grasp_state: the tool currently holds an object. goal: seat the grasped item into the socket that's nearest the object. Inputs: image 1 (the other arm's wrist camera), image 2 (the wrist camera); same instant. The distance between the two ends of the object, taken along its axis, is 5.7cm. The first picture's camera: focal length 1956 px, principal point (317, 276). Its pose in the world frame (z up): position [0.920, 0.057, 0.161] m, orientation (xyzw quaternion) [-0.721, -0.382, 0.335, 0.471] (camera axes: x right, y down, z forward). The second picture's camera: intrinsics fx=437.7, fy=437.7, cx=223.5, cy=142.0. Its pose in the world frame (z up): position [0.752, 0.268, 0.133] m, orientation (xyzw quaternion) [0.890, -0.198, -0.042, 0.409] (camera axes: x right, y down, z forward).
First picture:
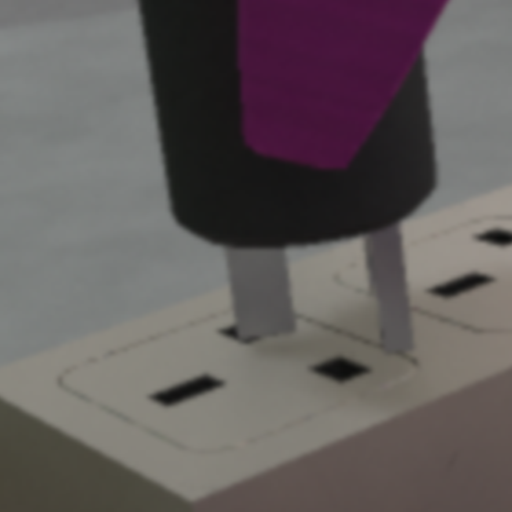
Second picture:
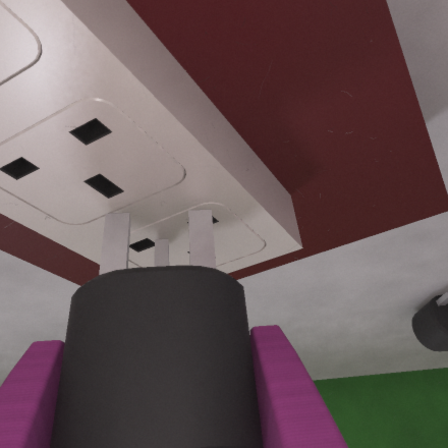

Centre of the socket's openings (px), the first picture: (234, 372)
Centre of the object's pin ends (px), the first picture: (321, 325)
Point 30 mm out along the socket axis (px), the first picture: (201, 156)
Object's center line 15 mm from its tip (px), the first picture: (308, 221)
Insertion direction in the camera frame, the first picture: [0.12, 0.94, 0.33]
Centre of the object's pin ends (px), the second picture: (161, 231)
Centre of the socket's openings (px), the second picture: (189, 246)
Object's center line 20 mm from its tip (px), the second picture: (160, 299)
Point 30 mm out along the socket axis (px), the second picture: (193, 346)
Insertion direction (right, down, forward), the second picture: [-0.09, -0.74, 0.66]
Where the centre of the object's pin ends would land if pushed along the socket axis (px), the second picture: (161, 226)
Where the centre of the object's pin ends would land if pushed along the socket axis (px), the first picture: (323, 337)

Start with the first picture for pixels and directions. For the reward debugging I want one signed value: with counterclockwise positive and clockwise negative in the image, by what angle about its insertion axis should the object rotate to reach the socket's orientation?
33.3°

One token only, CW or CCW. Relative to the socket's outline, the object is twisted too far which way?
CW

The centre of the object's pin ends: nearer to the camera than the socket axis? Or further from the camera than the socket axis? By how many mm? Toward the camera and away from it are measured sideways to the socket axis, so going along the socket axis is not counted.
8.0 mm further

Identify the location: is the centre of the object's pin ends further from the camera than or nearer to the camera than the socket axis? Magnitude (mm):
8.0 mm further

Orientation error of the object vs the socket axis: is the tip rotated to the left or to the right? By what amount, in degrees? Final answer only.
0.0°
